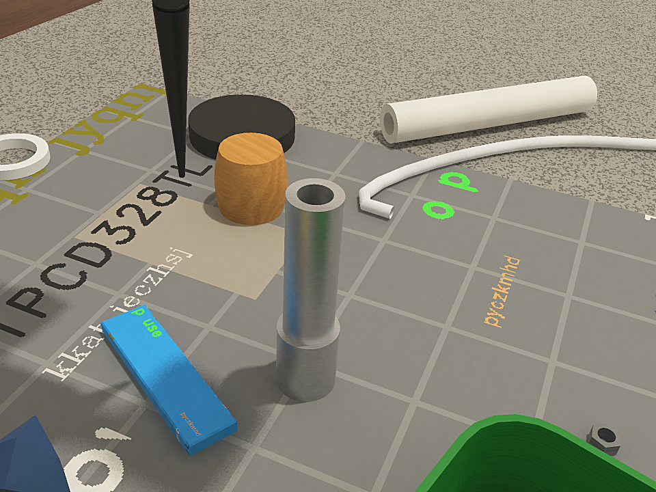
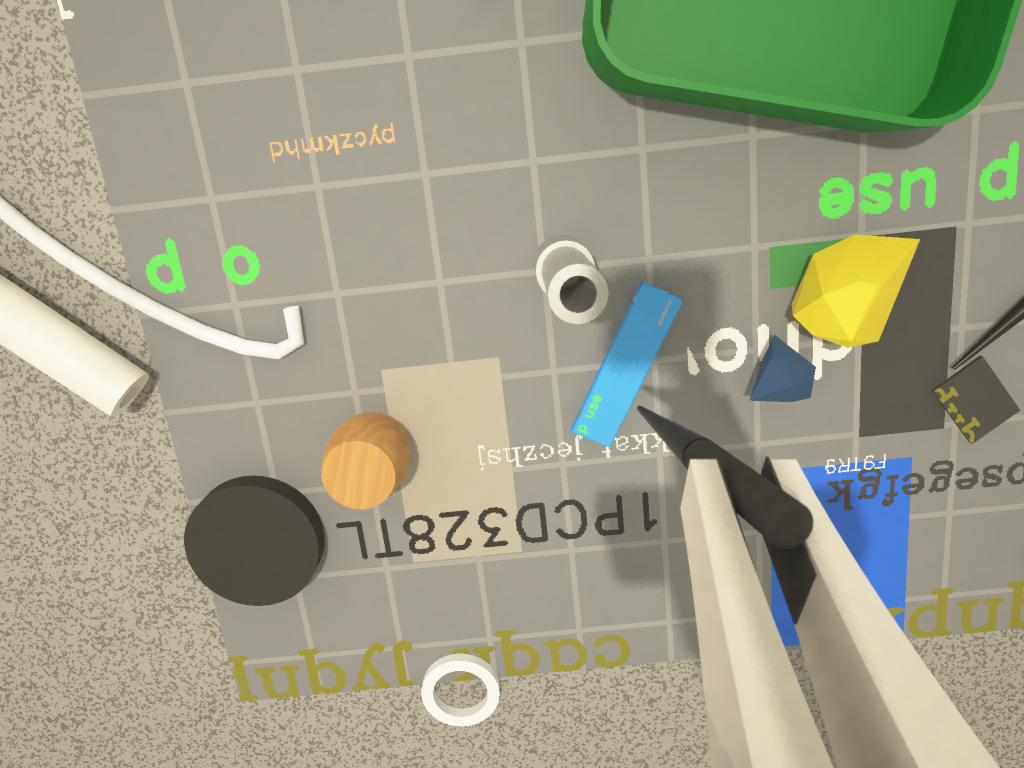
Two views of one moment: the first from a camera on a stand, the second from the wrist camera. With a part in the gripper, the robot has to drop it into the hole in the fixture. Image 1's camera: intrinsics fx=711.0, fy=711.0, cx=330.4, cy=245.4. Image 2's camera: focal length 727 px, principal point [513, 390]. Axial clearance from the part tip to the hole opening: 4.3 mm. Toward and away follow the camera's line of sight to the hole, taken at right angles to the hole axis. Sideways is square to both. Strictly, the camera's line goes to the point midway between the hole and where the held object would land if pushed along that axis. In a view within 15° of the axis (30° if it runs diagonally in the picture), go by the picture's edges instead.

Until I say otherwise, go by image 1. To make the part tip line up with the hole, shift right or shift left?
right
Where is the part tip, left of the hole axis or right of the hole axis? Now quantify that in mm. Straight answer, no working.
left, 39.7 mm
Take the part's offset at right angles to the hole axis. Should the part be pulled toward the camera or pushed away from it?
pulled
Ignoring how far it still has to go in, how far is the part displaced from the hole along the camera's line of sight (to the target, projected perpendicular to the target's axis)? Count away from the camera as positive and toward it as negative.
+4.1 mm
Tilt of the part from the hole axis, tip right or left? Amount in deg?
left, 2°
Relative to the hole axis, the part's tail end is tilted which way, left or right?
right
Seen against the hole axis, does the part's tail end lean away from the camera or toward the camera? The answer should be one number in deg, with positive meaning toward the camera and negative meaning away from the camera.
8
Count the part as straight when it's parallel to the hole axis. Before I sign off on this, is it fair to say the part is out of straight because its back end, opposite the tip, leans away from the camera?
No
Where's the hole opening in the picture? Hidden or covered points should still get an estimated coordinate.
[315, 194]
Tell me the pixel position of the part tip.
[181, 175]
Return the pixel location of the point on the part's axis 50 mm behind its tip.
[172, 20]
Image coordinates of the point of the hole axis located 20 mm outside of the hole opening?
[318, 136]
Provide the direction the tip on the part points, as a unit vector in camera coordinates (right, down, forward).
[-0.10, 0.70, 0.71]
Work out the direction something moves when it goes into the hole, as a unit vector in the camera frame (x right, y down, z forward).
[-0.06, 0.79, 0.61]
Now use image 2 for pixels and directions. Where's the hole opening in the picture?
[578, 294]
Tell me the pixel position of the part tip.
[639, 408]
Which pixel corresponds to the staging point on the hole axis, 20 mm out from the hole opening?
[584, 305]
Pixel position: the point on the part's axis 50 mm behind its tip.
[694, 451]
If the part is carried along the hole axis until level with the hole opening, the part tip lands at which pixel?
[637, 404]
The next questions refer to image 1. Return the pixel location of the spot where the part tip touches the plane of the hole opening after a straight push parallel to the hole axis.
[182, 187]
